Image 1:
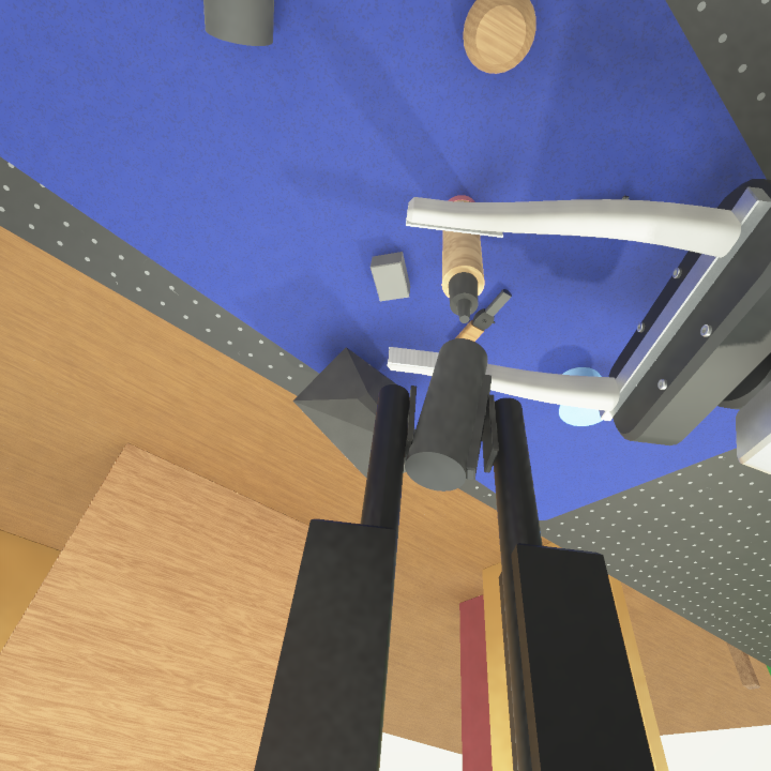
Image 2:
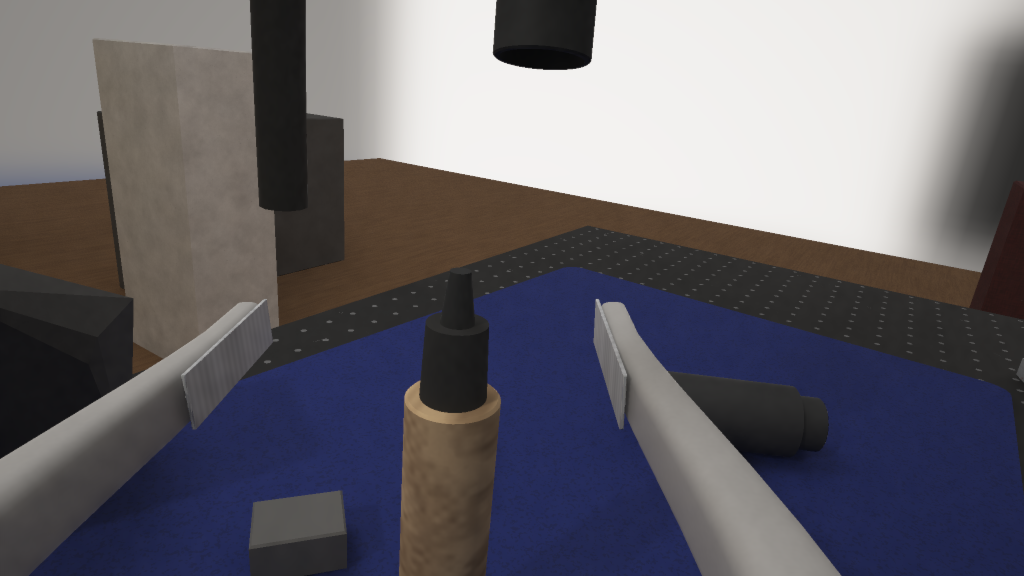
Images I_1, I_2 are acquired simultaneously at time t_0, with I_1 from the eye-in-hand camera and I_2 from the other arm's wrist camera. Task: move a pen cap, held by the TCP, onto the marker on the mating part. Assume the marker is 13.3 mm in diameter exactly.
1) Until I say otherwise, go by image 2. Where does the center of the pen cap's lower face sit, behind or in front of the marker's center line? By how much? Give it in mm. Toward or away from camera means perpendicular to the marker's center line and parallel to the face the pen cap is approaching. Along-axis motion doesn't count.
behind, 3.6 mm
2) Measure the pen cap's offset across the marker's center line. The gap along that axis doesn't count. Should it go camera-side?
Yes.
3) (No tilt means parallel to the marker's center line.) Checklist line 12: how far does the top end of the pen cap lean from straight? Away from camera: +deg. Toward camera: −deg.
10°
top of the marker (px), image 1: (464,319)
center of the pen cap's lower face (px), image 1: (463,357)
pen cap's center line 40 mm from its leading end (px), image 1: (441,446)
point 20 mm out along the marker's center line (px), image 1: (465,350)
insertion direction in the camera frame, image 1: [0.09, -0.70, 0.71]
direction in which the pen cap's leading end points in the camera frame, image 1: [0.27, -0.67, 0.69]
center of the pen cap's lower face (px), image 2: (541,59)
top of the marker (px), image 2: (460,270)
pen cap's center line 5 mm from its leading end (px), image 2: (544,28)
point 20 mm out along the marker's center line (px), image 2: (467,160)
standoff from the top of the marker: 37.4 mm
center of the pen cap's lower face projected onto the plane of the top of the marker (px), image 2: (522,269)
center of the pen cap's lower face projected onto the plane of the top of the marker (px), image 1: (461,295)
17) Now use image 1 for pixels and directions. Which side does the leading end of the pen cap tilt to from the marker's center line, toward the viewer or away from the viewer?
away
